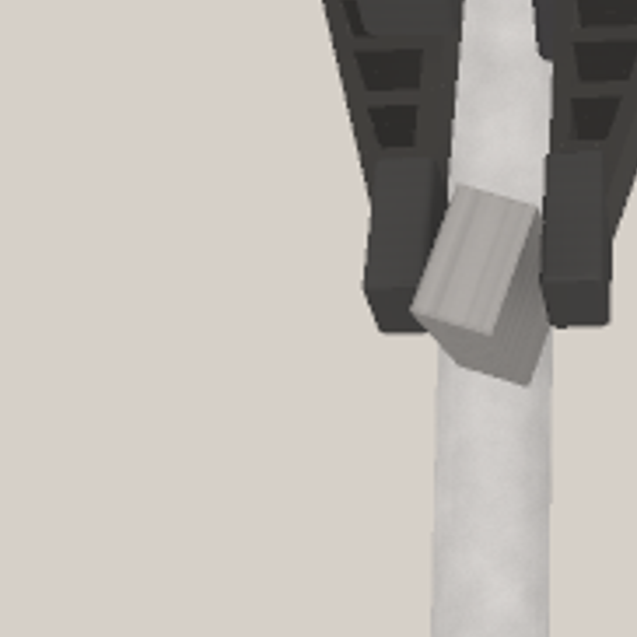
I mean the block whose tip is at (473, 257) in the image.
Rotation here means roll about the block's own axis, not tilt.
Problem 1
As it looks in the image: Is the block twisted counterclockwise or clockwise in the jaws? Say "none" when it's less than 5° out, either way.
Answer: Clockwise

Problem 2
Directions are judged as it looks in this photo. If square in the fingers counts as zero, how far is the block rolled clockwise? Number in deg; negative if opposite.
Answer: 19

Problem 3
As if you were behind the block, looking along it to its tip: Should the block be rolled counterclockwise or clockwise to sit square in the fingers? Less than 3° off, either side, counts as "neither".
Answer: Clockwise

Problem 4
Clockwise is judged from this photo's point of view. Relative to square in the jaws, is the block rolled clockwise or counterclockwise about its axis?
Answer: Clockwise
